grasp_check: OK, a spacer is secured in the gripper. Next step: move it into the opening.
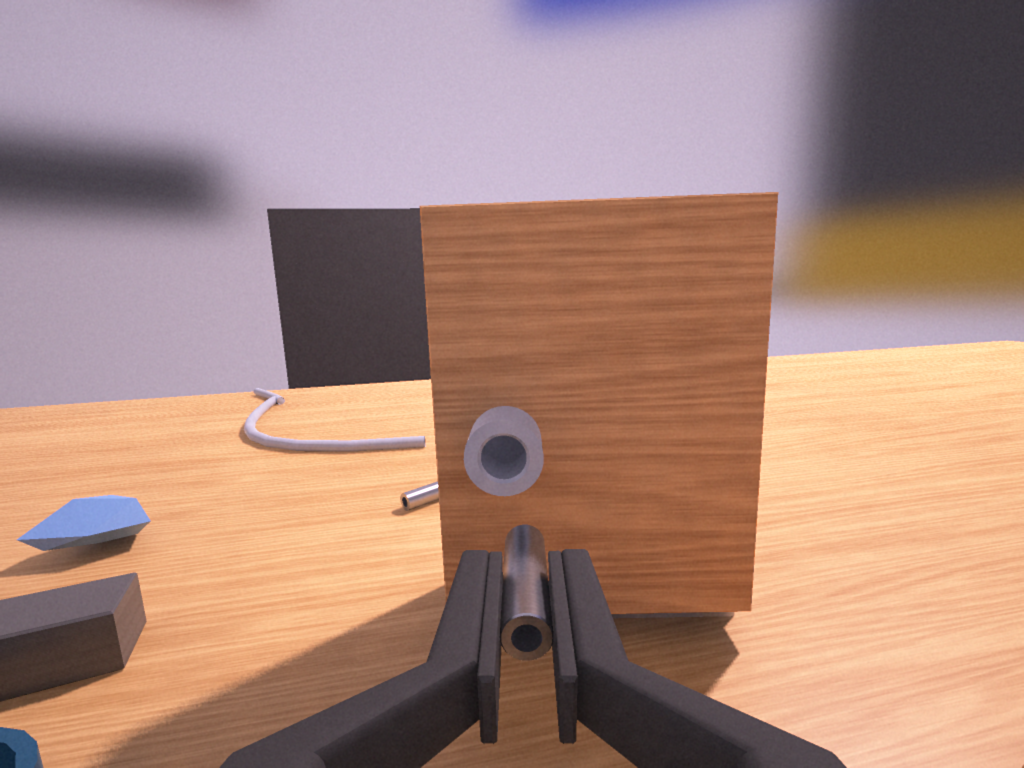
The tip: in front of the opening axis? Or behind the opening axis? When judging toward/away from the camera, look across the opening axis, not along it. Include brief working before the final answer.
Tip at (524, 542), opening at (503, 458)
Gap along the axis ≈ 10.0 mm
Pushed straight in, it lands at (524, 518)
Its miss has a component of 58.7 px away from the viewer
Scale that way ≈ 4.61 px/mm
Offset = 58.7 / 4.61 = 12.7 mm
Final answer: Behind
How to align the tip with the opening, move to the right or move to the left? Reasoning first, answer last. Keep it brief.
Tip at (524, 542), opening at (503, 458)
Gap along the axis ≈ 10.0 mm
Pushed straight in, it lands at (524, 518)
Its miss has a component of 22.9 px to the right
Scale that way ≈ 4.89 px/mm
Offset = 22.9 / 4.89 = 4.7 mm
Final answer: Left
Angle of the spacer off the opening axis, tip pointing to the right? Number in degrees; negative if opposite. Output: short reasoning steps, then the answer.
Tip at (524, 542)
20 mm back along its center line: (526, 611)
If it were straight, that would be at (525, 611)
The difference has a component of 0.5 px to the right
At about 6.82 px/mm, that's 0.5 / 6.82 = 0.1 mm
Its tail end leans asin(0.1 / 20) = 0° that way
Final answer: 0
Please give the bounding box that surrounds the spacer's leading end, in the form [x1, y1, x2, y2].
[505, 524, 544, 560]
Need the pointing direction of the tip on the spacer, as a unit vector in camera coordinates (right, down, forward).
[0.01, -0.19, 0.98]
